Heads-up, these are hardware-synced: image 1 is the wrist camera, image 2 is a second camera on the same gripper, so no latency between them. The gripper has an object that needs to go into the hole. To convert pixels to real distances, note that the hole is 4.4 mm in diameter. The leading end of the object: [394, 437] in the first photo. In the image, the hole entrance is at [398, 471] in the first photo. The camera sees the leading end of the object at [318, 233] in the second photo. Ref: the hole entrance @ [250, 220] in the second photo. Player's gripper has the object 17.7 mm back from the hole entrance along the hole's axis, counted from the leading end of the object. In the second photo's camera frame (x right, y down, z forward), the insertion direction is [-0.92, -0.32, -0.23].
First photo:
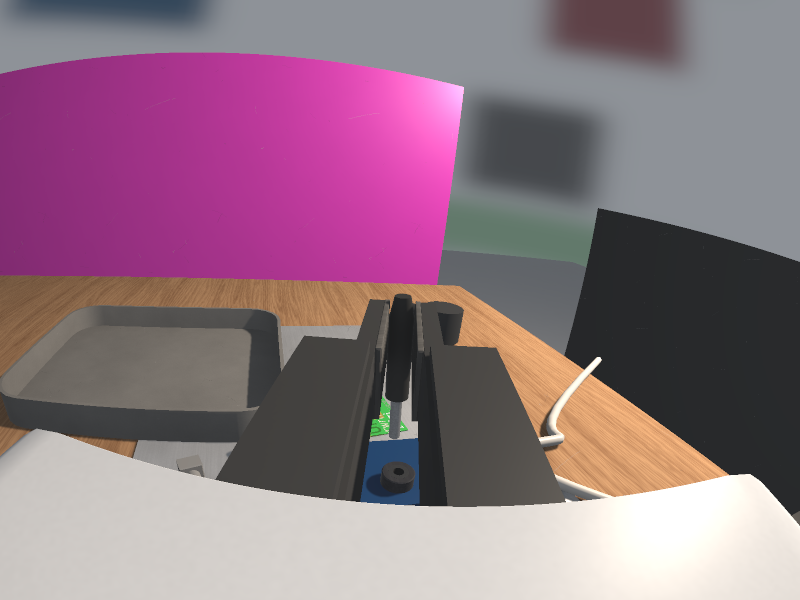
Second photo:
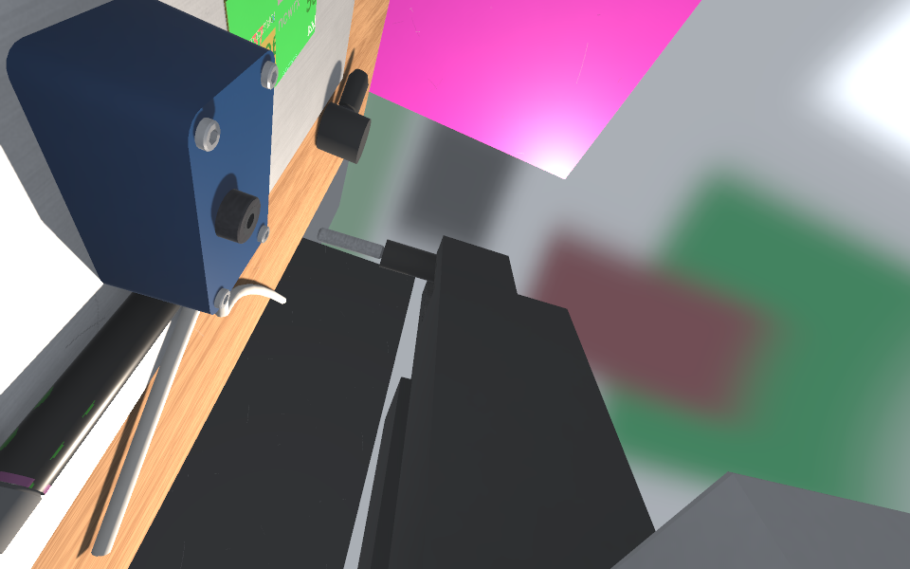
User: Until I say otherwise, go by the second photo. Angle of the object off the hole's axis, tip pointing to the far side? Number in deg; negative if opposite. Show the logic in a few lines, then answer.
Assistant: If it were straight, the object would be seen about 82° from end-on
It's seen about 80° from end-on
Its tail end leans 82 - 80 = 2° to the near side, so its tip points to the far side
Final answer: +2

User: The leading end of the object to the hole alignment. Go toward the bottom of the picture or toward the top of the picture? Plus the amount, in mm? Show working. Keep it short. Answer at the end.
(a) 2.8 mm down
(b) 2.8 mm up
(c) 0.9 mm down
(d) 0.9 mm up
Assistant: Tip at [318, 233], hole at [250, 220]
Gap along the axis ≈ 17.7 mm
Pushed straight in, it lands at [251, 209]
Its miss has a component of 10.7 px toward the top of the picture
Scale that way ≈ 3.76 px/mm
Offset = 10.7 / 3.76 = 2.8 mm
Final answer: a

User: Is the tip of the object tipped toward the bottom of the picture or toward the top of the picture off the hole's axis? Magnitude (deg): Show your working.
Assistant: Tip at [318, 233]
30 mm back along its center line: [424, 265]
If it were straight, that would be at [422, 270]
The difference has a component of 5.3 px toward the top of the picture
At about 3.46 px/mm, that's 5.3 / 3.46 = 1.5 mm
Its tail end leans asin(1.5 / 30) = 3° that way, so its tip points toward the bottom of the picture
Final answer: down, 3°

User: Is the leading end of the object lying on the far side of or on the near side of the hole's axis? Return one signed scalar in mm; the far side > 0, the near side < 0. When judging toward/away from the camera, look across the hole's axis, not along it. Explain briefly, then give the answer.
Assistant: The second photo: tip at [318, 233], hole at [250, 220]
The first photo: tip at [394, 437], hole at [398, 471]
Let g be the gap along the axis, d the offset away from the second photo's camera, and s the offset downward in the second photo
s ≈ -2.9 mm
In the second photo it looks 16.3 mm out along the axis: 0.96 g + 0.27 d = 16.3
In the first photo it looks -3.7 mm across the axis (right is positive): 0.44 d + 0.9 s = -3.7
Solving: g = 17.7 mm, d = -2.5 mm
Final answer: -2.5
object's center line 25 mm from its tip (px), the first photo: [397, 378]
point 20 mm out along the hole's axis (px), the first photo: [405, 432]
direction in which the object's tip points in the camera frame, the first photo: [-0.06, 0.95, 0.30]
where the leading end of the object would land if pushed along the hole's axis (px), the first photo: [389, 471]
